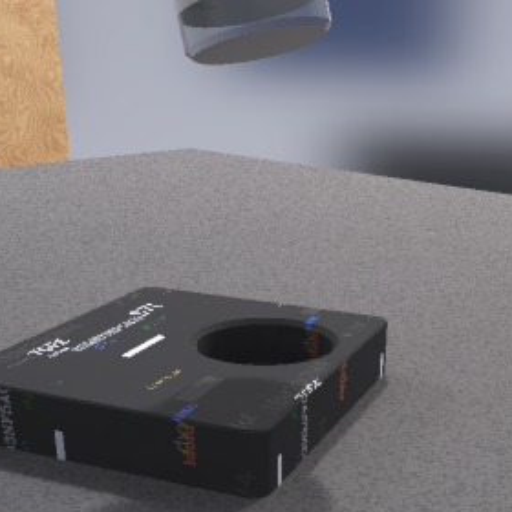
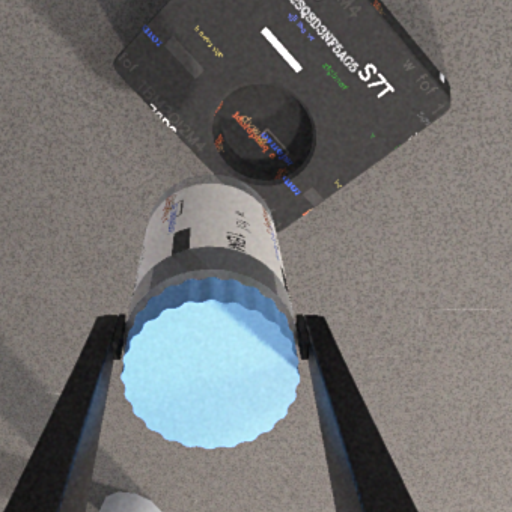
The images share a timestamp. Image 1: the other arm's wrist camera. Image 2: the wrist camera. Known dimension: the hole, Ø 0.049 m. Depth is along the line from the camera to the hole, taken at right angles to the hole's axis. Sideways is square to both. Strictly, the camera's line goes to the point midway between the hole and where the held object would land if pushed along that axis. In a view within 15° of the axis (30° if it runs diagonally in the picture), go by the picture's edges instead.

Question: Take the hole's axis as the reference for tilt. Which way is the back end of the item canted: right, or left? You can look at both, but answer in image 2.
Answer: It's canted right.

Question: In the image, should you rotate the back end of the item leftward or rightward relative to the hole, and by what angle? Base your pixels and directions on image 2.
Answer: Leftward, 11°

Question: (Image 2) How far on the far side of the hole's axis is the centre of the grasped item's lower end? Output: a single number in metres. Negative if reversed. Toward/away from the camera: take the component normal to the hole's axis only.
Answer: -0.001

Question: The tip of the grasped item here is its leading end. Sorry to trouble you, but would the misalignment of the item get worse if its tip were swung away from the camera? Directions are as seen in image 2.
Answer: Yes

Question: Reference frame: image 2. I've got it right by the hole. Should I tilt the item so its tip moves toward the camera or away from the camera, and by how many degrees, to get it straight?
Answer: Tip toward the camera, 13°
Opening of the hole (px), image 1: (264, 339)
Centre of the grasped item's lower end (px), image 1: (259, 46)
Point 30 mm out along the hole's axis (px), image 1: (264, 255)
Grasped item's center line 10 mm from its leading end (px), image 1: (252, 11)
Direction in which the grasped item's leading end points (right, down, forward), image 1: [0.20, 0.95, 0.24]
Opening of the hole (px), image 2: (260, 135)
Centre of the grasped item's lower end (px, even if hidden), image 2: (210, 233)
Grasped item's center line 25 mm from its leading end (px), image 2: (210, 262)
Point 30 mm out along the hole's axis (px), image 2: (247, 161)
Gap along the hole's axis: 0.095 m
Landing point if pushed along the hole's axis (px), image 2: (263, 134)
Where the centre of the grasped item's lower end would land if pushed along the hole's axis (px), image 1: (262, 339)
